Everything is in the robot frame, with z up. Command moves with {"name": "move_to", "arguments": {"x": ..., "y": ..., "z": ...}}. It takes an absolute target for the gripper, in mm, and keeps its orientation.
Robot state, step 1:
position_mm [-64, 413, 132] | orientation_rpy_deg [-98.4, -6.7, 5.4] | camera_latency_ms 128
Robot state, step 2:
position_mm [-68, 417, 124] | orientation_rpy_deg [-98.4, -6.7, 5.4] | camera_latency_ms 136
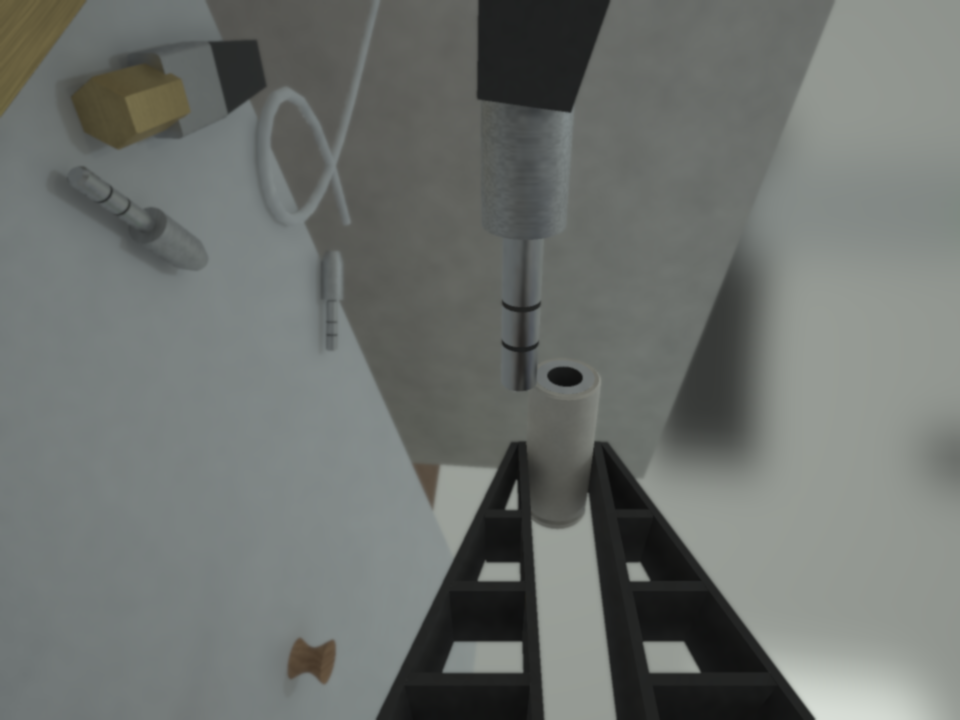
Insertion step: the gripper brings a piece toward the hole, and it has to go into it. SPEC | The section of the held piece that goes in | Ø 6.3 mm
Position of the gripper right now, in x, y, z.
[-68, 417, 124]
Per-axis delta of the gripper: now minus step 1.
[-4, 4, -8]
